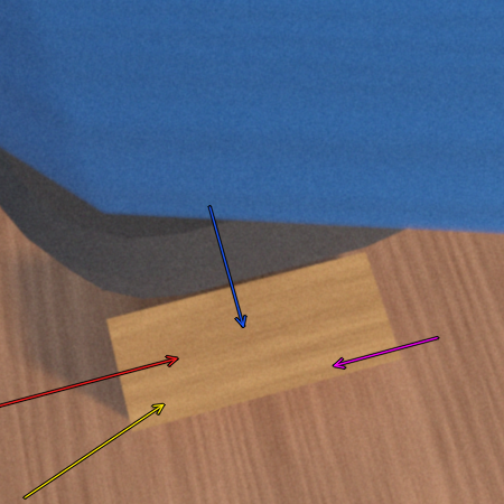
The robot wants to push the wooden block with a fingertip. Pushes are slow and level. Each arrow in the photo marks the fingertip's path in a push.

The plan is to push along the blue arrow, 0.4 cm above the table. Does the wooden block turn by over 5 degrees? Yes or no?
No
